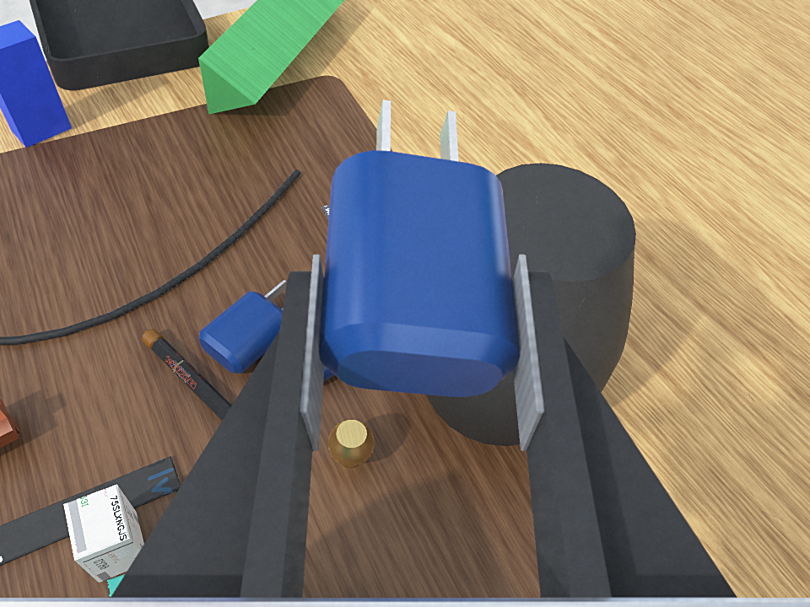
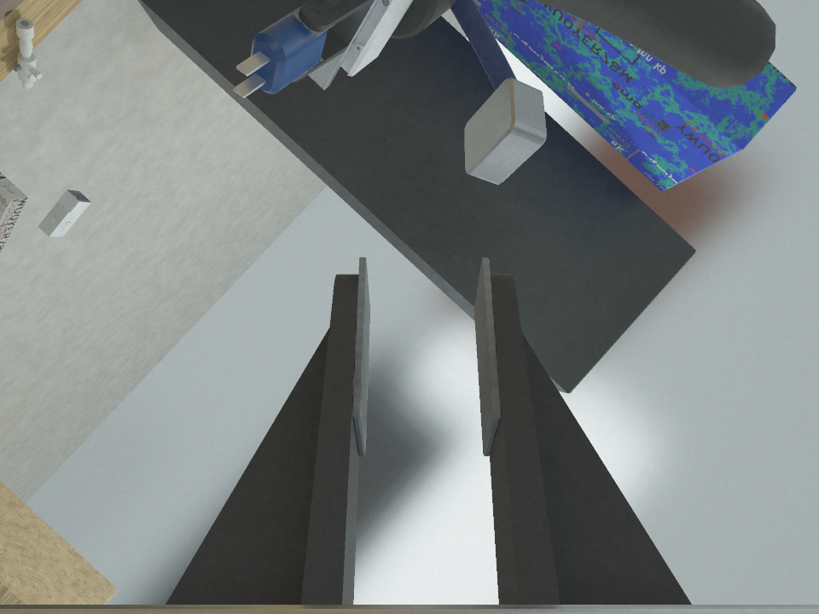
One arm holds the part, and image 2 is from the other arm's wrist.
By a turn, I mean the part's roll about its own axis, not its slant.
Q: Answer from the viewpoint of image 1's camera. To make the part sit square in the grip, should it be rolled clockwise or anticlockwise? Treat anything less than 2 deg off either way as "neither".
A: anticlockwise
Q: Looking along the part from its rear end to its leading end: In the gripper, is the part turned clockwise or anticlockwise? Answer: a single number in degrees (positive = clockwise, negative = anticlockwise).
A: +12
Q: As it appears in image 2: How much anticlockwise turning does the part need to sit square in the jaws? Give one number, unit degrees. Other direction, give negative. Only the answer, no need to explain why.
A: -12
